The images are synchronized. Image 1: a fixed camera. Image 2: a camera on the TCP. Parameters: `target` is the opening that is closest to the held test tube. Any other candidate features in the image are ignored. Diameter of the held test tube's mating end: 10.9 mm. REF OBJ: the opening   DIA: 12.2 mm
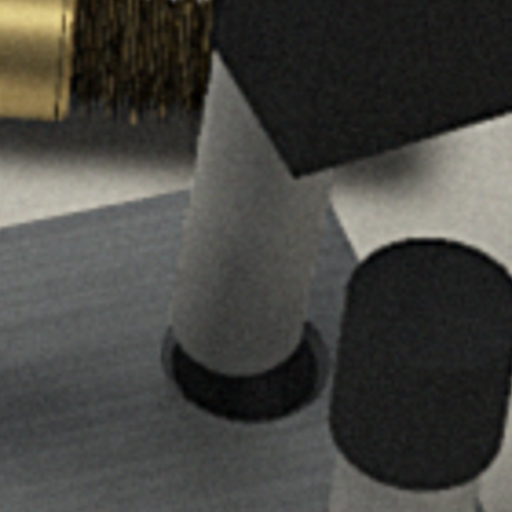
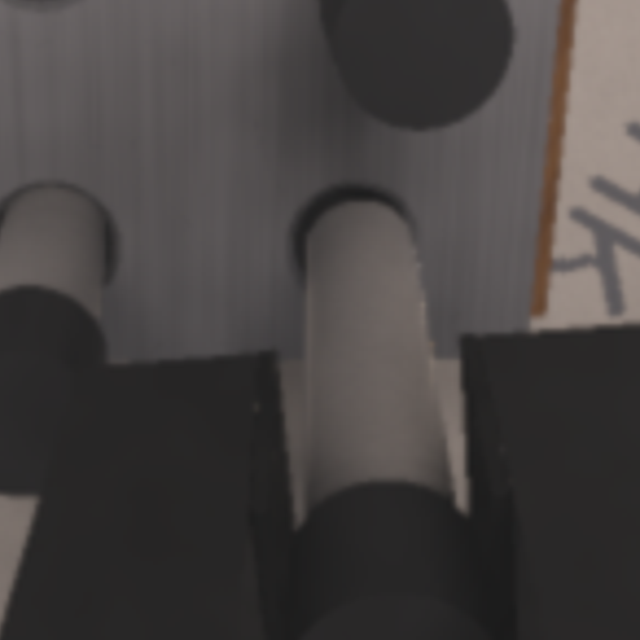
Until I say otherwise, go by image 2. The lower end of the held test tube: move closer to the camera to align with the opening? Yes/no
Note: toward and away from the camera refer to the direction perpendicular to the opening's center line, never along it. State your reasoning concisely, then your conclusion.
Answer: Image 2: leading end at (360, 248), opening at (352, 245)
Image 1: leading end at (234, 327), opening at (245, 359)
Let g be the gap along the axis, d the offset away from image 2's camera, and s the offset to the right in image 2
s ≈ 0.6 mm
In image 2 it looks 0.5 mm out along the axis: 0.37 g + 0.93 d = 0.5
In image 1 it looks 2.5 mm out along the axis: 0.67 g + 0.51 d + 0.55 s = 2.5
Solving: g = 4.1 mm, d = -1.1 mm
=> No

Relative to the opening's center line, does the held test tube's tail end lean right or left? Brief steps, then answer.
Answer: Leading end at (360, 248)
50 mm back along its center line: (380, 503)
If it were straight, that would be at (433, 496)
The difference has a component of 52.9 px left
At about 13.85 px/mm, that's 52.9 / 13.85 = 3.8 mm
Its tail end leans asin(3.8 / 50) = 4° that way, so its leading end points right
=> Left
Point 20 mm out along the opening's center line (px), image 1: (266, 191)
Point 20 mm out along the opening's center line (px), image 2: (374, 323)
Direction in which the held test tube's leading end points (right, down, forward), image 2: [0.00, -0.45, 0.89]
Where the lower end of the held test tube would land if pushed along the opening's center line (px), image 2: (356, 234)
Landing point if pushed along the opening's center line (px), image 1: (230, 359)
